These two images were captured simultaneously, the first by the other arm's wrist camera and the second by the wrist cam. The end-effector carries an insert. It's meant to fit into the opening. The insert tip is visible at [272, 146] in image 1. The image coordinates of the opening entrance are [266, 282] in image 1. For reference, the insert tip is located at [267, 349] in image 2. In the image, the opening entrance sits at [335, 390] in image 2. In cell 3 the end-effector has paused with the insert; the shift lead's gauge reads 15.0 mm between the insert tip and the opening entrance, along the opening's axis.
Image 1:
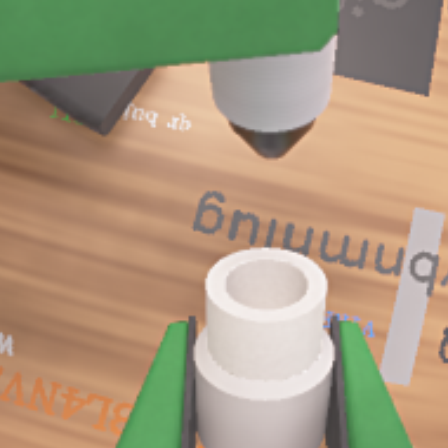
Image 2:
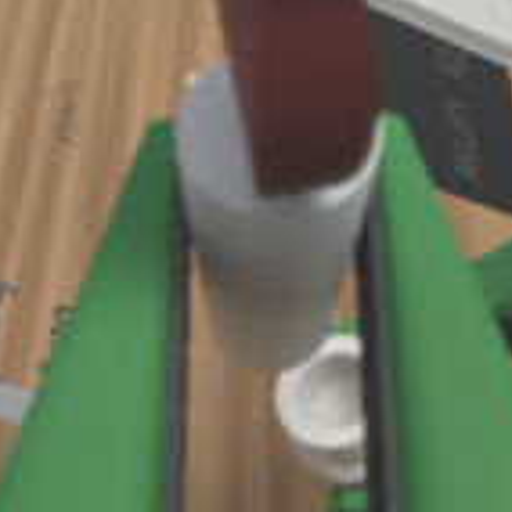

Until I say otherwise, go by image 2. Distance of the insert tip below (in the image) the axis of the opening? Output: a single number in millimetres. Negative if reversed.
0.0
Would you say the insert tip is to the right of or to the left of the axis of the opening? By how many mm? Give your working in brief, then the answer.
Leading end at [267, 349], opening at [335, 390]
Gap along the axis ≈ 15.0 mm
Pushed straight in, it lands at [308, 395]
Its miss has a component of 27.5 px to the left
Scale that way ≈ 9.52 px/mm
Offset = 27.5 / 9.52 = 2.9 mm
=> left, 2.9 mm
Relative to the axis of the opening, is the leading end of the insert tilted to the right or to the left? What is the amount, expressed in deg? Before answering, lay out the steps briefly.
Leading end at [267, 349]
50 mm back along its center line: [282, 43]
If it were straight, that would be at [42, 74]
The difference has a component of 232.0 px to the right
At about 15.35 px/mm, that's 232.0 / 15.35 = 15.1 mm
Its back end leans asin(15.1 / 50) = 18° that way, so its leading end points to the left
=> left, 18°
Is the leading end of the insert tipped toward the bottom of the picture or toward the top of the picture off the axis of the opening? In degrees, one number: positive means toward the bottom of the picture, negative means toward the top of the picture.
0
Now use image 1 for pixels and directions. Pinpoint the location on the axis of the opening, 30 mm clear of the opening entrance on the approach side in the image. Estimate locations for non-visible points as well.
[271, 12]
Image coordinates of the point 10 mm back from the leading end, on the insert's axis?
[271, 69]
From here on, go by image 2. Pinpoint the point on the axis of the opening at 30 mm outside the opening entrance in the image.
[250, 284]
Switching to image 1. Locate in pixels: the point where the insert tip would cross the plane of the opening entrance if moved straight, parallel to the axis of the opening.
[268, 266]
